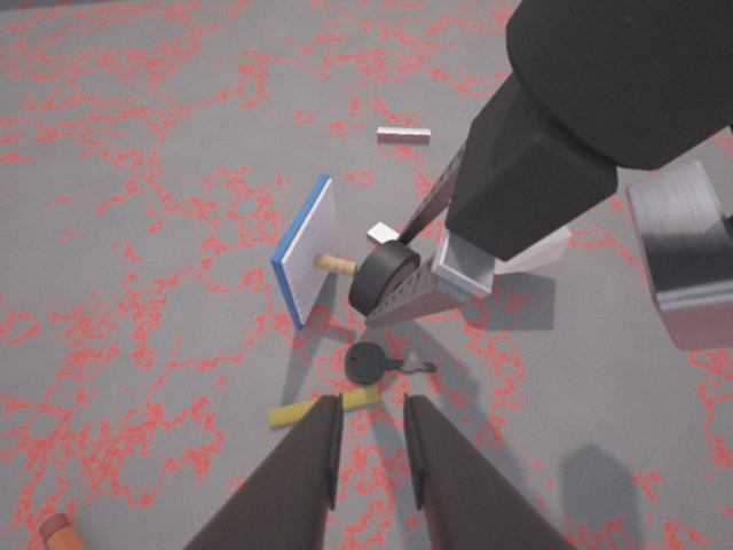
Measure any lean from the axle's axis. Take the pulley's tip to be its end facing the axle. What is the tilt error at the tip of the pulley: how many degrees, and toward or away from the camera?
13° away from the camera
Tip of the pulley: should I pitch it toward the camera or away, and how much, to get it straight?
Toward, 13°
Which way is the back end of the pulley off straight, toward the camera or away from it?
Toward the camera, by 13°.
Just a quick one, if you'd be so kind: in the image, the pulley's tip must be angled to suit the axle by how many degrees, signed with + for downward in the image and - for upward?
+18°
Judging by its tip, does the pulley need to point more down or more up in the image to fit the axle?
down
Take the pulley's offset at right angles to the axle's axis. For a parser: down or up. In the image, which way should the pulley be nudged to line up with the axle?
down
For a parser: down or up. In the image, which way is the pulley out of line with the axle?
up
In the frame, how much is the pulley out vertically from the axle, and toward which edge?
1.4 mm, toward the top edge
